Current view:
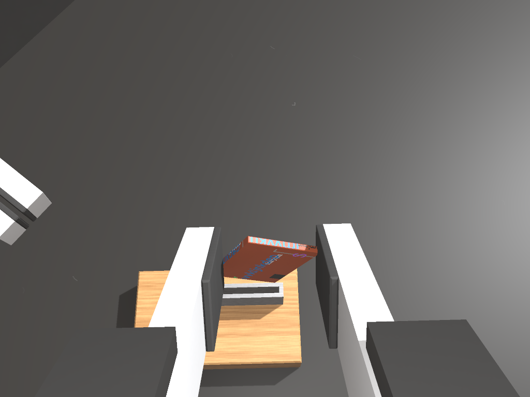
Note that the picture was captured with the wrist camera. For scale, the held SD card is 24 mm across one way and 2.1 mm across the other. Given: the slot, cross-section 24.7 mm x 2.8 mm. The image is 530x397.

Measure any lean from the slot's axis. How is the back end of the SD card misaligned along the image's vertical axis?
Tilted up

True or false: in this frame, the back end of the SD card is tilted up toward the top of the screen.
True

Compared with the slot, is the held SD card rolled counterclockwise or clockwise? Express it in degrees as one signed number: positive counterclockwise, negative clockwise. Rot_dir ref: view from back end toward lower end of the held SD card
0

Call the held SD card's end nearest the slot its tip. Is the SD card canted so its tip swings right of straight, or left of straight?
Left

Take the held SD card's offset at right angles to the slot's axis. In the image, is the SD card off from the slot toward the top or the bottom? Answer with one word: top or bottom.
bottom

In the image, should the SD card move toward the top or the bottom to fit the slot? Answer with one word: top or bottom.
top

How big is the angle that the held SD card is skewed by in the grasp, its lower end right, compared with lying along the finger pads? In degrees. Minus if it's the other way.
-26

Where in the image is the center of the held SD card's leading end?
(243, 276)

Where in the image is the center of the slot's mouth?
(250, 290)

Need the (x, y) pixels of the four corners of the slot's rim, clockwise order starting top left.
(222, 287), (279, 286), (279, 292), (222, 294)

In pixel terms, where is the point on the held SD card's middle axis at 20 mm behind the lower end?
(268, 257)

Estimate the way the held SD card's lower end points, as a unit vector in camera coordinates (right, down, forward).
[-0.42, 0.41, 0.81]

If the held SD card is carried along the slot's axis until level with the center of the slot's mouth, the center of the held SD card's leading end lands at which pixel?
(249, 309)
